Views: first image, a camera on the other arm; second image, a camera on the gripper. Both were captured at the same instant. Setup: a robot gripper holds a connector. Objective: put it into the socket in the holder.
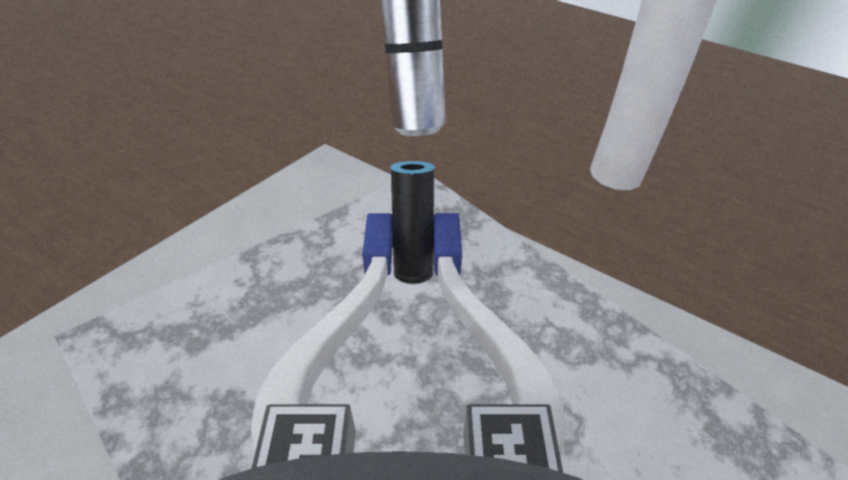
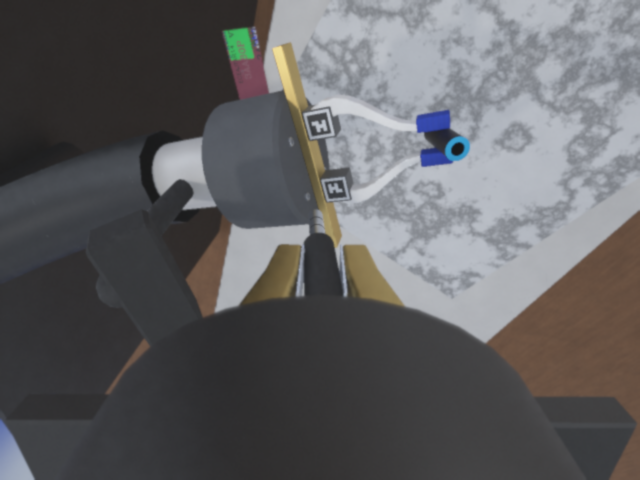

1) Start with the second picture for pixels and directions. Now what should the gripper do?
Tilt the connector's rear end 4° toward the bottom of the picture, pivoting on its leading end. Shift the connector 71 mm to the right and 21 mm toward the top of the picture. Then slide it straight in.
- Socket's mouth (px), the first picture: [412, 167]
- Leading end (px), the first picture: [419, 131]
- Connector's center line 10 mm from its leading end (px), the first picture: [413, 41]
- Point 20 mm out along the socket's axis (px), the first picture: [411, 91]
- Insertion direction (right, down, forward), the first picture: [0.00, 0.92, 0.40]
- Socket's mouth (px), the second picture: [457, 149]
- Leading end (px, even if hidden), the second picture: [315, 215]
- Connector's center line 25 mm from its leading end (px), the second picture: [318, 240]
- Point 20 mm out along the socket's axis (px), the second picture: [475, 162]
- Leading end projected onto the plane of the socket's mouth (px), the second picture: [312, 193]
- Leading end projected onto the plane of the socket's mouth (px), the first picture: [420, 309]
